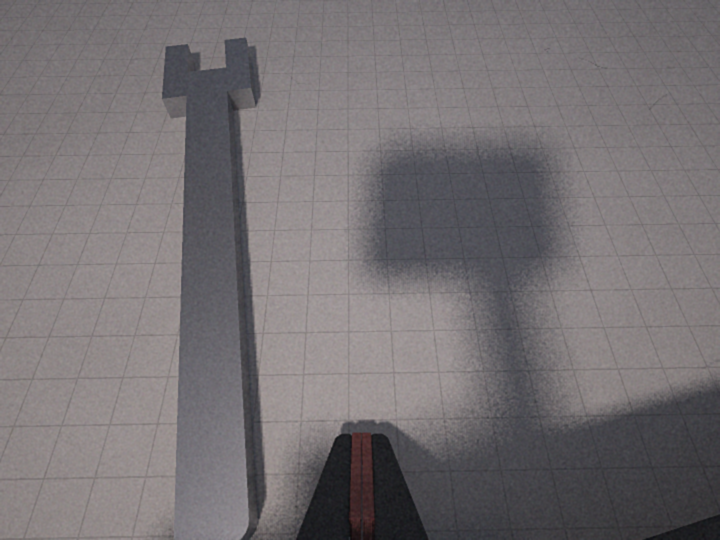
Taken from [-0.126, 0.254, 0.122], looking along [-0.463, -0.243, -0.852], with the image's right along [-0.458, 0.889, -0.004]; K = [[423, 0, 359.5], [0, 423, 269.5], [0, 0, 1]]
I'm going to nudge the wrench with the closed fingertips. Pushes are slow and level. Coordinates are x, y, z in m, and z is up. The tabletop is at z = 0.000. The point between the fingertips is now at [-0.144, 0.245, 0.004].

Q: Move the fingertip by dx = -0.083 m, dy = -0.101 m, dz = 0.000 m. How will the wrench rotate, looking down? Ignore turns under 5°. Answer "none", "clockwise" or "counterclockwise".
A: none
